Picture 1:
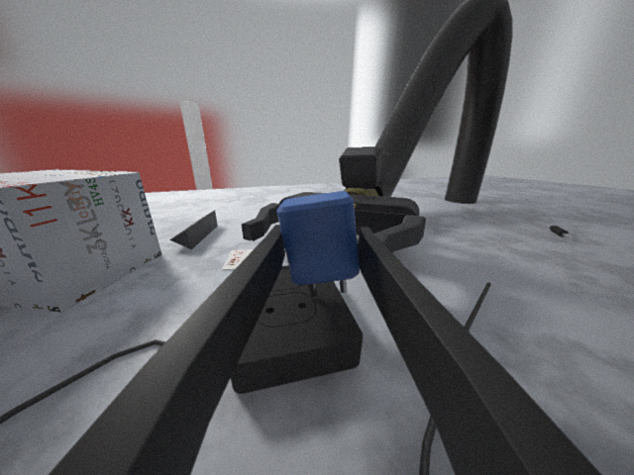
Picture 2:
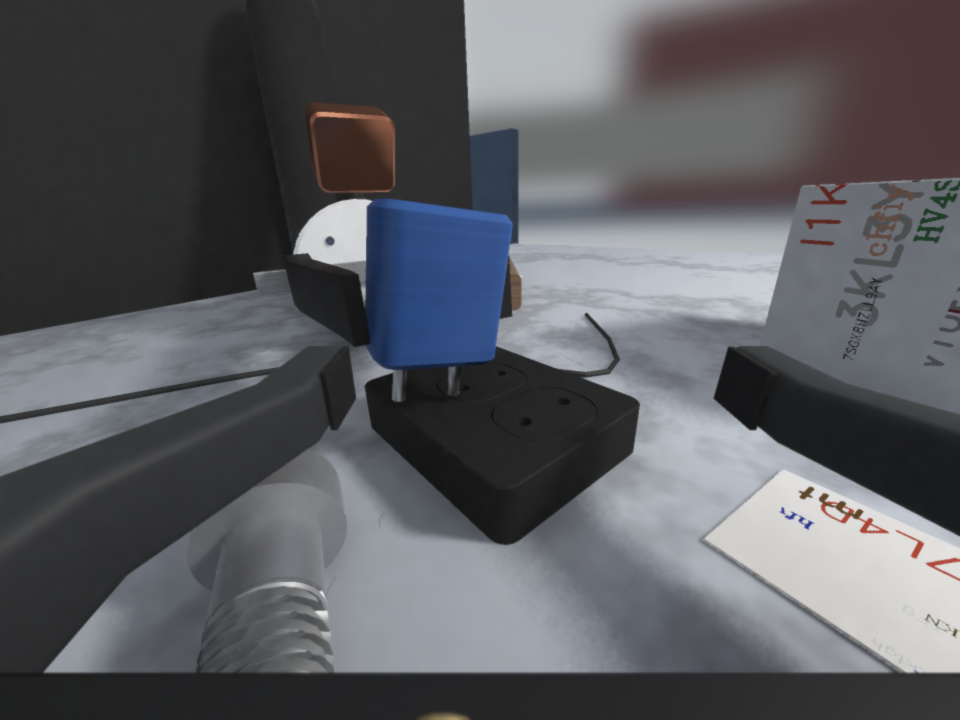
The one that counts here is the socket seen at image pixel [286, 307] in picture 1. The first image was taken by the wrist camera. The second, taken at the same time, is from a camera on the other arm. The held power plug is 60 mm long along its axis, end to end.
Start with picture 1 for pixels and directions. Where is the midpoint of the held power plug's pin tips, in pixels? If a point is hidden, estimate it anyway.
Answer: (328, 293)
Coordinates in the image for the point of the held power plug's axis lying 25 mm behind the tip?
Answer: (323, 258)
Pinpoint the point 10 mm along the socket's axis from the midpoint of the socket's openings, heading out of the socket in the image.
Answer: (285, 294)
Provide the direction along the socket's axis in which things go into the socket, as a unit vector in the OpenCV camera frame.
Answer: [-0.01, 0.93, 0.38]
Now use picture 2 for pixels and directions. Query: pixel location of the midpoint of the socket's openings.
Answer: (481, 380)
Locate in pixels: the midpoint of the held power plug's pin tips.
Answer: (426, 397)
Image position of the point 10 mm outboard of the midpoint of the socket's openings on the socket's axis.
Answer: (481, 356)
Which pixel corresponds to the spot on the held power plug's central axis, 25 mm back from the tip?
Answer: (431, 326)
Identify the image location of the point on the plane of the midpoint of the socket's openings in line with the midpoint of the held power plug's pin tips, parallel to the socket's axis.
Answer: (427, 407)
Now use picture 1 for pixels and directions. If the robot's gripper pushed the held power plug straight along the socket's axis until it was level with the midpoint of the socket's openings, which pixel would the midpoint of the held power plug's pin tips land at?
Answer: (328, 298)
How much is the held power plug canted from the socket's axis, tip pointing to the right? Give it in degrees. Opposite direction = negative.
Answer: 9
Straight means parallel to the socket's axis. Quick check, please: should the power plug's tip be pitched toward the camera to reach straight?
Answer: No
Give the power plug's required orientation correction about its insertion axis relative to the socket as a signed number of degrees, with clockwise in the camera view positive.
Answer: -14°
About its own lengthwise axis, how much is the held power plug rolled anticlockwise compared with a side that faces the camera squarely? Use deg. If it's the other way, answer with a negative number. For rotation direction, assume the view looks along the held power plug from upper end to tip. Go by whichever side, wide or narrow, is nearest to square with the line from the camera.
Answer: -3
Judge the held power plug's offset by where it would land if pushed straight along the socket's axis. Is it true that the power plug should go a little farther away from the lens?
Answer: No
